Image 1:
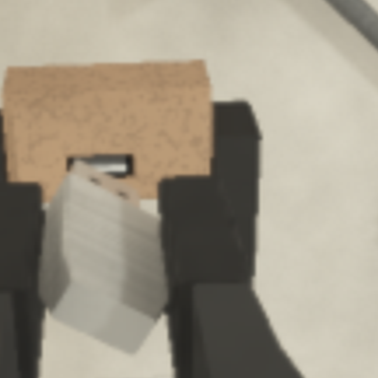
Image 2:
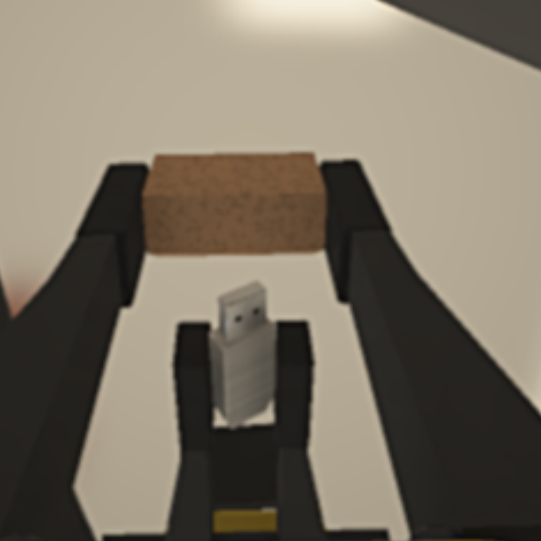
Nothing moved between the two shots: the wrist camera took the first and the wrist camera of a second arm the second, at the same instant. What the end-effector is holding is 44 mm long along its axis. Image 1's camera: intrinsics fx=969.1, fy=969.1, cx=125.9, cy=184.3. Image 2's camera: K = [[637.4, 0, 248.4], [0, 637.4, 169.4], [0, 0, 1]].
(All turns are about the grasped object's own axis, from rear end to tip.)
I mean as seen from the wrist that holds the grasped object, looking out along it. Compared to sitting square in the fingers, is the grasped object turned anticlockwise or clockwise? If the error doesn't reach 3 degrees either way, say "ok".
clockwise

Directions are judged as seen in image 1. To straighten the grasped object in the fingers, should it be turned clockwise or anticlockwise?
anticlockwise
